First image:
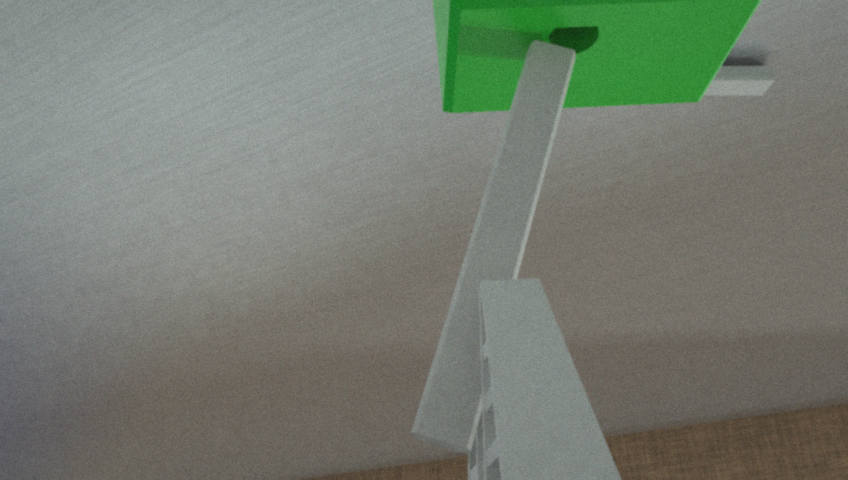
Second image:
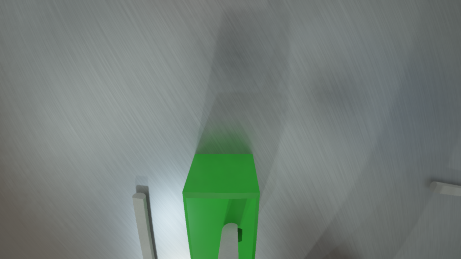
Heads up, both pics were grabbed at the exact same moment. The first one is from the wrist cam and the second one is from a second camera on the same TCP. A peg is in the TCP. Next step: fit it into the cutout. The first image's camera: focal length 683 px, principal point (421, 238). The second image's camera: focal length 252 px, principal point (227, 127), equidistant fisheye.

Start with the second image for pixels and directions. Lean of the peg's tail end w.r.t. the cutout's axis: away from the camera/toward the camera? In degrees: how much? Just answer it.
Toward, 21°
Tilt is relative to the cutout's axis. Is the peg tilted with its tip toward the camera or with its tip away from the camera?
It's tilted 21° with its tip away from the camera.
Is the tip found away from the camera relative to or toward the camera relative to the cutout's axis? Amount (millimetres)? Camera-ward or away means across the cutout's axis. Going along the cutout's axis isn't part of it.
Toward, 3.6 mm
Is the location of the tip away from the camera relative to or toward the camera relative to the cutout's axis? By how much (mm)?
Toward, 3.6 mm
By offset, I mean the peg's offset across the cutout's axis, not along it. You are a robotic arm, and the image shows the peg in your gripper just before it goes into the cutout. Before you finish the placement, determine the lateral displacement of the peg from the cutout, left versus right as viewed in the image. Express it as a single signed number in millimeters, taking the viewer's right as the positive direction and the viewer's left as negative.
-2.0 mm
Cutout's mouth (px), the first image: (572, 37)
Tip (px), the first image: (551, 54)
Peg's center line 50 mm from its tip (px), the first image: (476, 315)
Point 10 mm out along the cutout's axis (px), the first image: (582, 84)
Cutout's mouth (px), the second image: (236, 235)
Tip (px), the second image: (231, 231)
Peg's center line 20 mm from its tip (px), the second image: (230, 251)
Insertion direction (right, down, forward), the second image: [0.02, -0.31, 0.95]
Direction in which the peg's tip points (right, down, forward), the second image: [0.03, 0.05, 1.00]
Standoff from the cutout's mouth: 1.6 mm
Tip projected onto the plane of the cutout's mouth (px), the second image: (231, 229)
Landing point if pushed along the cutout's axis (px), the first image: (550, 46)
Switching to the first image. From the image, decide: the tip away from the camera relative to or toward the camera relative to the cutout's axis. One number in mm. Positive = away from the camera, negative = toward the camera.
0.8
